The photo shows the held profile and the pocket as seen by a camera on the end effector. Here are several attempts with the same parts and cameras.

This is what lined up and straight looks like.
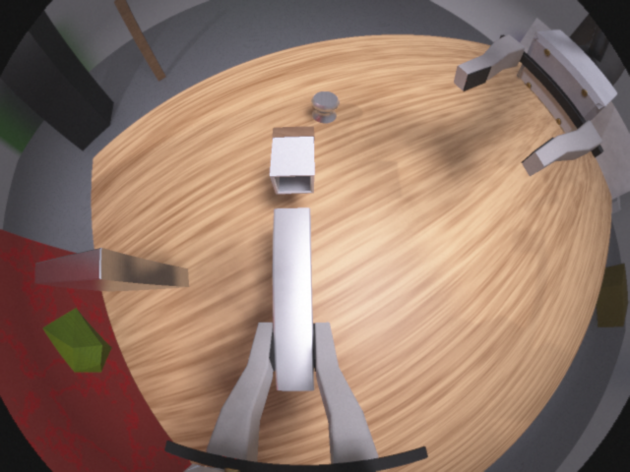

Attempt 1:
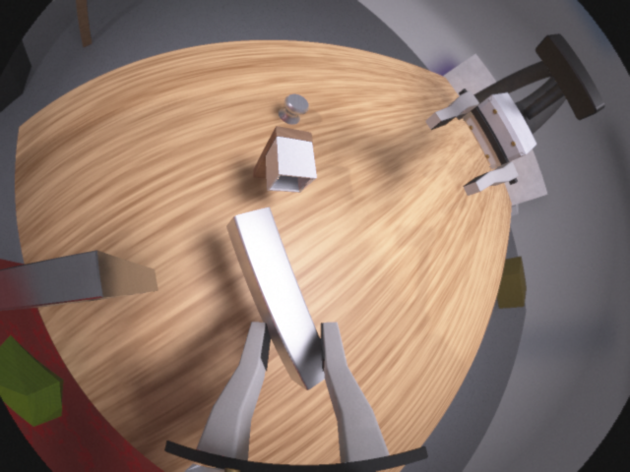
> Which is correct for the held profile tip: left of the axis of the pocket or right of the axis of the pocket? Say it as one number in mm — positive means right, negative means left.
-26.4

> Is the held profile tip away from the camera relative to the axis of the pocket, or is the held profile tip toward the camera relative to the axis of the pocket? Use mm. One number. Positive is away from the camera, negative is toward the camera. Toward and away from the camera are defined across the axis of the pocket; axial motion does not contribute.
-20.3

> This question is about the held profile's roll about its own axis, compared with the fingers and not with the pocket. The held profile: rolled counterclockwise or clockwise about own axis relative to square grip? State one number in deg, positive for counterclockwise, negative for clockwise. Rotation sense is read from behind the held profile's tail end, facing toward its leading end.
-34
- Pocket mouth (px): (290, 184)

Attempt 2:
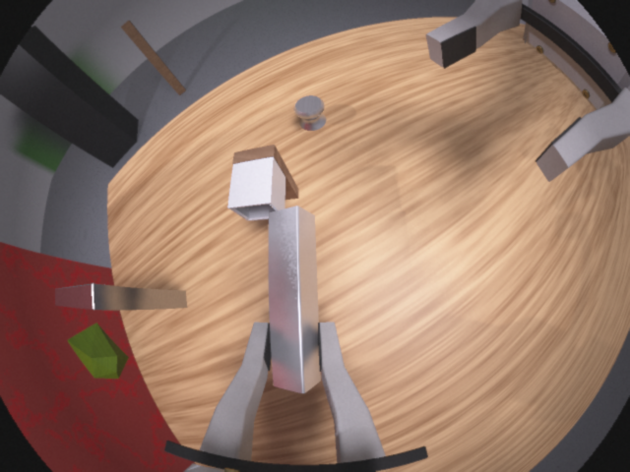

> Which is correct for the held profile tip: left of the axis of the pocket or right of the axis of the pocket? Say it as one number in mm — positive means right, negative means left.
+19.8

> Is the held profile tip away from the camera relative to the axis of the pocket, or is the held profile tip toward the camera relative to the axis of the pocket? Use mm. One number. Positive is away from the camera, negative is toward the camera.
+0.7

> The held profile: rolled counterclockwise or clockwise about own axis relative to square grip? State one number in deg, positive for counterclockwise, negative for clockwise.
+29
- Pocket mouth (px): (257, 212)

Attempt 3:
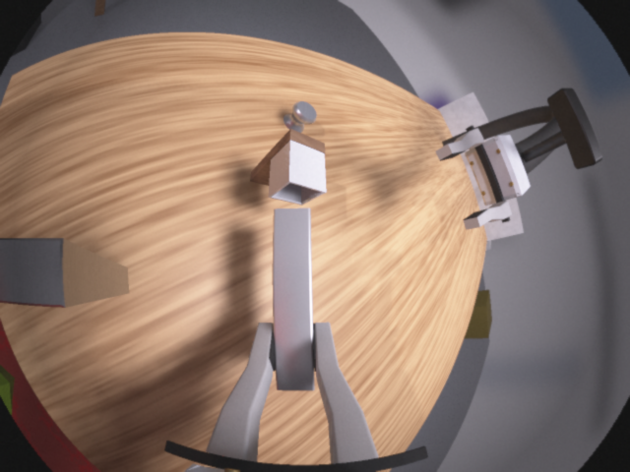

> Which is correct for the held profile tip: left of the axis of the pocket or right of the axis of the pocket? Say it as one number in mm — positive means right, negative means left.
-1.8

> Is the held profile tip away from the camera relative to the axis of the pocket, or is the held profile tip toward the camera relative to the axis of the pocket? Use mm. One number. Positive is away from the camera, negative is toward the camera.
+0.6

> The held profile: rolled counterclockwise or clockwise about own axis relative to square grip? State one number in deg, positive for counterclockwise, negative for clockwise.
0
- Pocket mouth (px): (296, 194)

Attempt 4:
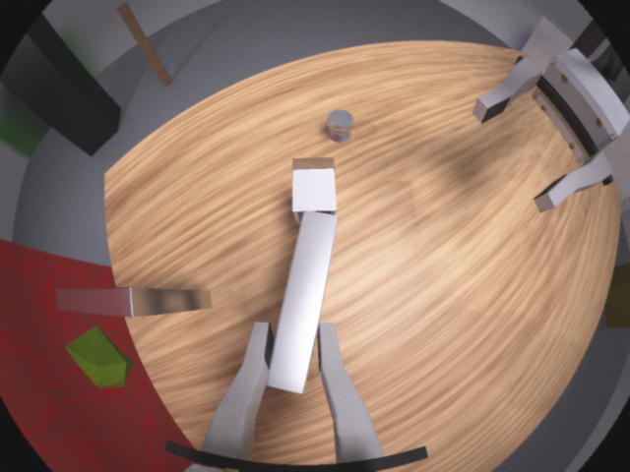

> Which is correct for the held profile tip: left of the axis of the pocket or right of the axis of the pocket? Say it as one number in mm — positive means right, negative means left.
+3.7

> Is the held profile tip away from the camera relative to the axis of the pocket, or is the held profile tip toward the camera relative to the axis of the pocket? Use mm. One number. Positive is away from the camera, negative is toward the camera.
-4.4

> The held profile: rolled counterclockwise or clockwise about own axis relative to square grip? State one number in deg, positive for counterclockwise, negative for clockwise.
+2
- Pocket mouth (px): (314, 217)

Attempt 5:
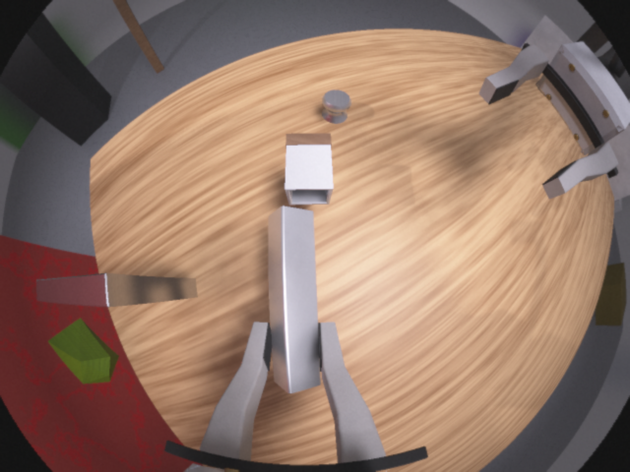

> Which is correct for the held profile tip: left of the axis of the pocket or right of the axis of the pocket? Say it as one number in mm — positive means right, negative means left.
-10.7

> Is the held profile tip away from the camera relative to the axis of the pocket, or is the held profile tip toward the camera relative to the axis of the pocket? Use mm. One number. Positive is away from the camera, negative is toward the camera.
+3.3

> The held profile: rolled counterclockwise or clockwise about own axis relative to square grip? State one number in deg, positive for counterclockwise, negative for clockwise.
-32
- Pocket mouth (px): (309, 197)

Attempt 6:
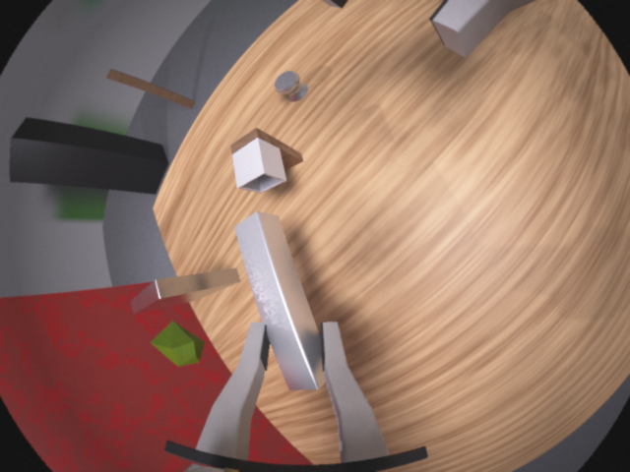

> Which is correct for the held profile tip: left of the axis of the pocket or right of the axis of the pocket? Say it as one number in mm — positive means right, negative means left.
-7.9

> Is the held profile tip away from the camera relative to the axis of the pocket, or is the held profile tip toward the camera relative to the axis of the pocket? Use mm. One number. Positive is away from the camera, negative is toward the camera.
-15.8

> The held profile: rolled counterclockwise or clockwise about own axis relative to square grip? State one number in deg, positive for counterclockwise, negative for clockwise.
+31
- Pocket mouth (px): (262, 184)

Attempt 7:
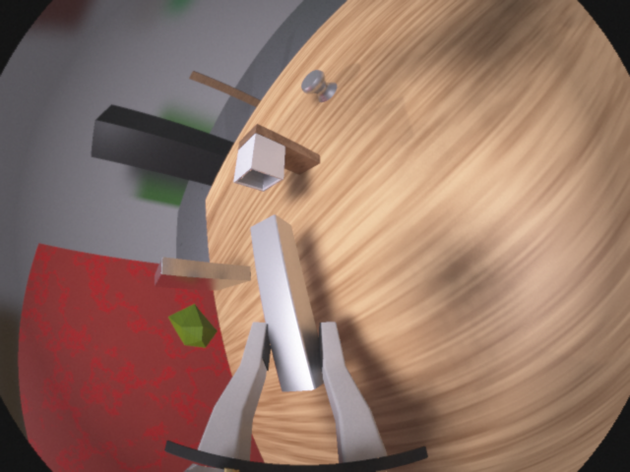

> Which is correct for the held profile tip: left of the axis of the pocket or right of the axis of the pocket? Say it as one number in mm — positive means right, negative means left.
+10.5

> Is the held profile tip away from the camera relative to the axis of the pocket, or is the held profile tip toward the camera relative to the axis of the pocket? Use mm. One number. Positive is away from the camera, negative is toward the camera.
+2.2

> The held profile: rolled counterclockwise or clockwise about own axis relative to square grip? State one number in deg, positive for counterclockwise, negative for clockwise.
+27
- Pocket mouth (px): (257, 180)
